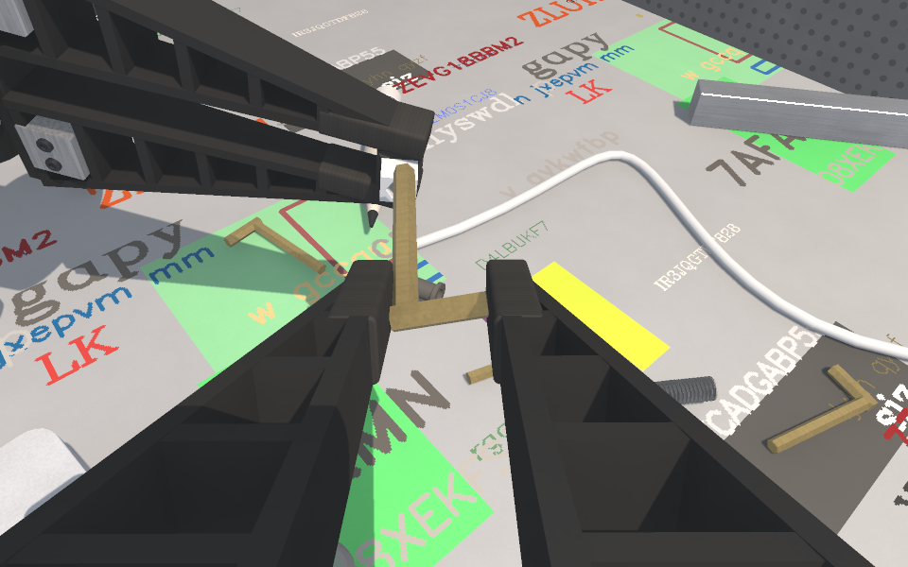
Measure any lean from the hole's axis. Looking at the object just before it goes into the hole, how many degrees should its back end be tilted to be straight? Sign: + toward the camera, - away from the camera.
-6°

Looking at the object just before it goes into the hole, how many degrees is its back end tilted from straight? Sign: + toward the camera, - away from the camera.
+6°

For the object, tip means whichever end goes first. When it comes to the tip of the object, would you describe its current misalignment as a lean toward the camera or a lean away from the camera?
Away

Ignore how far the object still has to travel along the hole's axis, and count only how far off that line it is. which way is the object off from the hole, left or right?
right

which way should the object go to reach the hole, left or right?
left

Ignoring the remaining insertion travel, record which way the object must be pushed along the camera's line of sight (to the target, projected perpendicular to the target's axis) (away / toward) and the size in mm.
Away, 13.3 mm

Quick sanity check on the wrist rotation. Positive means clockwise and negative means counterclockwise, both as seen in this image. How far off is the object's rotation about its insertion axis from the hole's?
-17°
